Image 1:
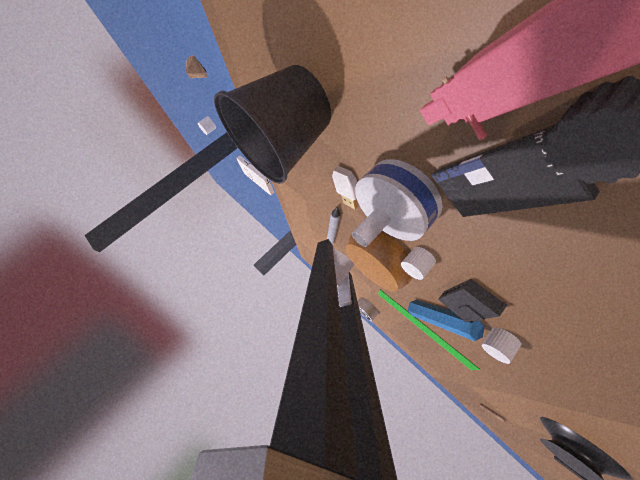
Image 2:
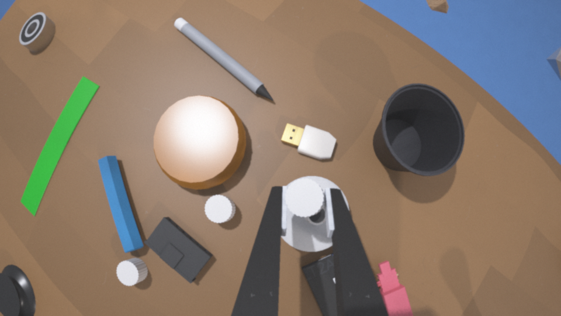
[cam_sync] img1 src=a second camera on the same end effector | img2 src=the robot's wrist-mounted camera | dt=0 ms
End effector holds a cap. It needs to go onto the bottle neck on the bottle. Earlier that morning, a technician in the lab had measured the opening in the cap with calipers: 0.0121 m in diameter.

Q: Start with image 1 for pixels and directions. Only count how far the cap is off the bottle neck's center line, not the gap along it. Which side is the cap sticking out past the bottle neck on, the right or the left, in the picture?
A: left

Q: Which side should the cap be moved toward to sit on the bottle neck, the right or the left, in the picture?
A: right

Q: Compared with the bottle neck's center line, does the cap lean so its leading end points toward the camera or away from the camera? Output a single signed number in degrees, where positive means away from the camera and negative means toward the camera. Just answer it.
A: -8

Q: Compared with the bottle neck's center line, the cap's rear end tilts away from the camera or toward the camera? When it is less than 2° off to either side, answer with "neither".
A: Away

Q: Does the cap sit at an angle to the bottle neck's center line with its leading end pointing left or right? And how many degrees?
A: Left, 8°

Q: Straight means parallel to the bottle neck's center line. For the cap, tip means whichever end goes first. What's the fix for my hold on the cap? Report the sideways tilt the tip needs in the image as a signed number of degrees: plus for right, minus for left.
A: 8°

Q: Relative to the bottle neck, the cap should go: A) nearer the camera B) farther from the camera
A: A

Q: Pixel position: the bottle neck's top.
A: x=359, y=239

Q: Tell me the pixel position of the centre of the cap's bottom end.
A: x=341, y=255

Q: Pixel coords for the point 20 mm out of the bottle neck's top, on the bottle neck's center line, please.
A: x=333, y=266

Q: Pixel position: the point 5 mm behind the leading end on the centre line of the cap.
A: x=336, y=263

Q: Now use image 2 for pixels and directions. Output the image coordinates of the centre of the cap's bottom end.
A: x=307, y=198

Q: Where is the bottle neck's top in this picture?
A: x=317, y=214

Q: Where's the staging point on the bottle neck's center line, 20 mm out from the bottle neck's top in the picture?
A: x=322, y=215

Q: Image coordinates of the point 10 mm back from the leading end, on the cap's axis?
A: x=305, y=197

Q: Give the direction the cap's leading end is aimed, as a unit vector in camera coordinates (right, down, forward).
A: [0.19, 0.17, 0.97]

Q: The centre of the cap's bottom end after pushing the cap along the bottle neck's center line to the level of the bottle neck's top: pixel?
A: x=305, y=199

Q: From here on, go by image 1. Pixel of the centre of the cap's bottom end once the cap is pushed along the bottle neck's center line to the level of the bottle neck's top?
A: x=353, y=243

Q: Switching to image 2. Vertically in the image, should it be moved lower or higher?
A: Lower

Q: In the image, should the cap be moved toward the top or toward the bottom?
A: Bottom
